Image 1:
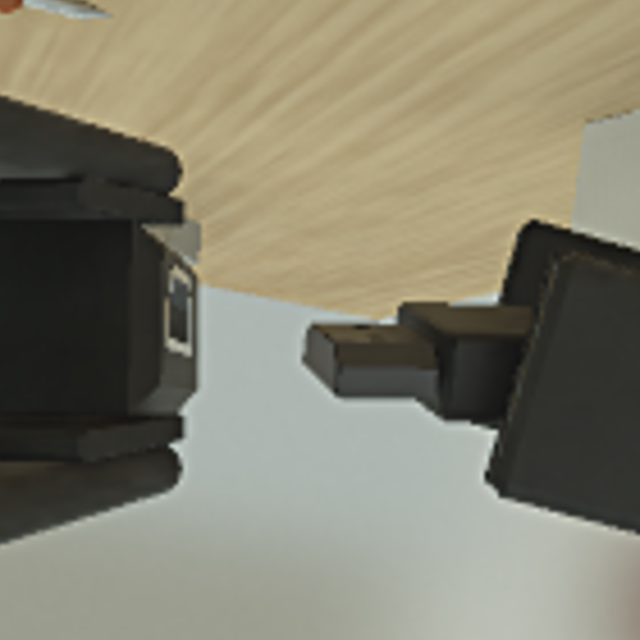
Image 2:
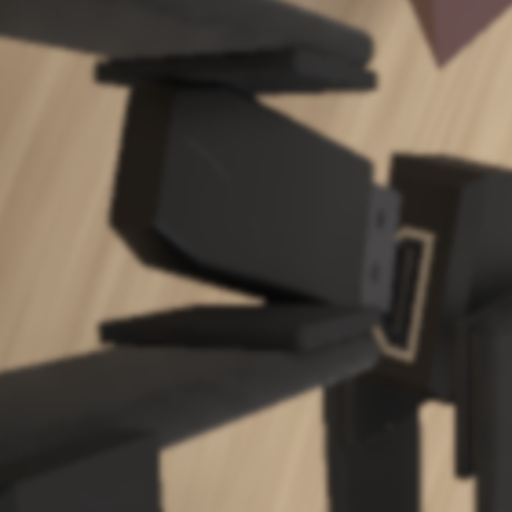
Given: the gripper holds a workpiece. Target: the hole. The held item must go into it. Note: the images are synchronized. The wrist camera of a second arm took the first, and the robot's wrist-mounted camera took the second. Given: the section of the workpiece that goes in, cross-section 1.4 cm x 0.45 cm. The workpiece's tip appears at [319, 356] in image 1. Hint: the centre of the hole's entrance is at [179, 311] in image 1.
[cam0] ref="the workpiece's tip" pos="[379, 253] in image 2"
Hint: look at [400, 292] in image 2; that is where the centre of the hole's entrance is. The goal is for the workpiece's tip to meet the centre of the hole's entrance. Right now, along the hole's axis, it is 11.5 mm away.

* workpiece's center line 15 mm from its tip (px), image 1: [482, 360]
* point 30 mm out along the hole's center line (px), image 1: [538, 315]
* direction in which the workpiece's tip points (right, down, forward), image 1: [-0.96, -0.03, -0.28]
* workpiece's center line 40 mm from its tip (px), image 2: [162, 165]
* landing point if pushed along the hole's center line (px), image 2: [430, 248]
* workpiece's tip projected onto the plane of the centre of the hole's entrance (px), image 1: [188, 354]
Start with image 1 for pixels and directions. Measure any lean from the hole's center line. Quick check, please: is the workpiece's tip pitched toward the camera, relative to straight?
Yes
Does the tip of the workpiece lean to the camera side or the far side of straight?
It leans to the camera side, by 15°.
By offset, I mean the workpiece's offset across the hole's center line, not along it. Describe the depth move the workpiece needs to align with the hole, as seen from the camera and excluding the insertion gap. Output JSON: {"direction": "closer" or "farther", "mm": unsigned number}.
{"direction": "closer", "mm": 6}
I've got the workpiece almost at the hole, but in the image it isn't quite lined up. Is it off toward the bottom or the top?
bottom
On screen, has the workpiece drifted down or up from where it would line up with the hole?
Down
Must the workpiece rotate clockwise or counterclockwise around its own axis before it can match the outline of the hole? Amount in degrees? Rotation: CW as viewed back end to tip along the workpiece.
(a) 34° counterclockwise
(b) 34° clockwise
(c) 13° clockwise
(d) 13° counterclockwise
c
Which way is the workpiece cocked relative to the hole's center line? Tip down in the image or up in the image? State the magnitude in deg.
up, 1°
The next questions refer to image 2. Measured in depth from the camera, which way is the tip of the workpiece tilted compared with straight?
Away from the camera
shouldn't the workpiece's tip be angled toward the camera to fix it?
yes
